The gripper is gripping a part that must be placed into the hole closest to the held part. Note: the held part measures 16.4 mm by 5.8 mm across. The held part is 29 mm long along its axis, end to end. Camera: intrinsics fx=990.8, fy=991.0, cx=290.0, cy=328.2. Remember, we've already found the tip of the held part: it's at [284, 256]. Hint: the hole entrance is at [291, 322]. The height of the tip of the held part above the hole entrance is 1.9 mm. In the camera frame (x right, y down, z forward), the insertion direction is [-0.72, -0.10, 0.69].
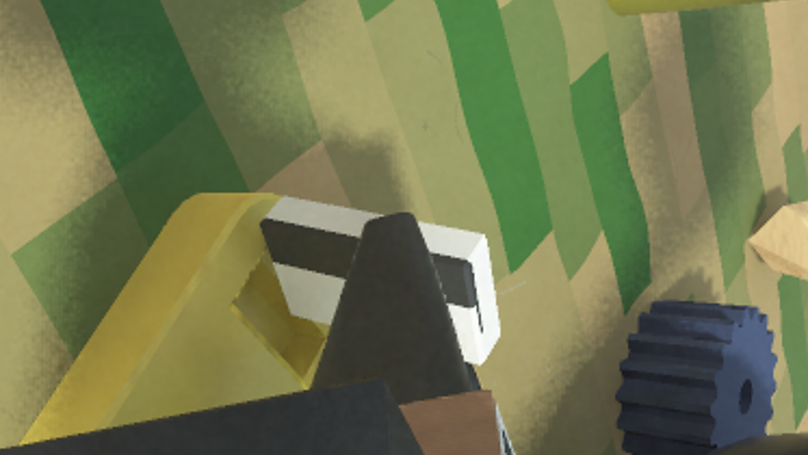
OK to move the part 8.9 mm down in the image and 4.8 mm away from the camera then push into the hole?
Not yet. Tilt the part's rear end 7° up in the image and 11° towards the camera, pivoting on its tip. Roll it 11° counterclockwise, as seen from its rear end. Then make that move, and guide it straight in.

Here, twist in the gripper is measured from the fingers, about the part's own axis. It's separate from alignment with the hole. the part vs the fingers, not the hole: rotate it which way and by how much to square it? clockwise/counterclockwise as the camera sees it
counterclockwise, 11°

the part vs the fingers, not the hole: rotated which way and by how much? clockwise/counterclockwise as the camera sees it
clockwise, 11°
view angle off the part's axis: 57°
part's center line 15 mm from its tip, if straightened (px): [370, 261]
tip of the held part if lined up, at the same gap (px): [301, 324]
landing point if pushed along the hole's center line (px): [273, 255]
